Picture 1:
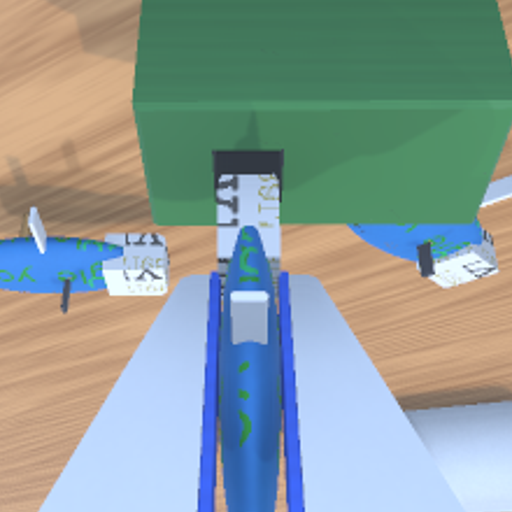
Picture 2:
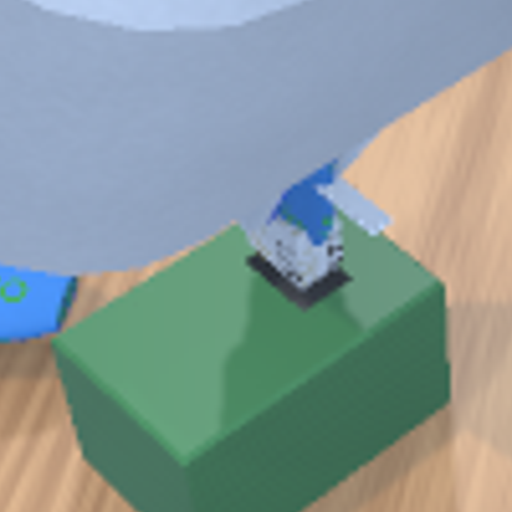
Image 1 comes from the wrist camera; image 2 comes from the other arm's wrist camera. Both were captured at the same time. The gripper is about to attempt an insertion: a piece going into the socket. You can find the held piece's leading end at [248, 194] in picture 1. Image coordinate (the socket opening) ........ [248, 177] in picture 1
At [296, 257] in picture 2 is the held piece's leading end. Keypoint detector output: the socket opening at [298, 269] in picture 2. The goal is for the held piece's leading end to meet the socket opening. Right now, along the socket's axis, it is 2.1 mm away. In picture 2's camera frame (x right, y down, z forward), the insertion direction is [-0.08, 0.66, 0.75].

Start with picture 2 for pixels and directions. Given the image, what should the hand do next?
It's lined up and straight, so slide it straight in.
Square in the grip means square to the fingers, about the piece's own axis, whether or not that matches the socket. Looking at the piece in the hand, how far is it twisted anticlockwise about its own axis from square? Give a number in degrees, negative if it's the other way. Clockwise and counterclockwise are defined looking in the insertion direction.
0
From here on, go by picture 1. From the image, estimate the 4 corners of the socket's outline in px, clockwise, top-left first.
[212, 149], [284, 149], [281, 202], [215, 203]
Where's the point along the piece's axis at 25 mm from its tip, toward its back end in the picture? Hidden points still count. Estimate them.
[250, 453]
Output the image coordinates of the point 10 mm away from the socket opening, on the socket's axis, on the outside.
[249, 266]
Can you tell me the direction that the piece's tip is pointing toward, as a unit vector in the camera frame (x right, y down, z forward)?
[0.00, -0.76, 0.65]
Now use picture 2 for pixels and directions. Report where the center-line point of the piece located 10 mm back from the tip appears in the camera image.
[288, 197]
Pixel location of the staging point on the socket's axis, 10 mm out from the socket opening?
[290, 210]
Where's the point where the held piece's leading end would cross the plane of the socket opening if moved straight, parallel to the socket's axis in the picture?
[298, 269]
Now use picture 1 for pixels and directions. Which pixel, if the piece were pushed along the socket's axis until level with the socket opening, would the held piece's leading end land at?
[248, 177]
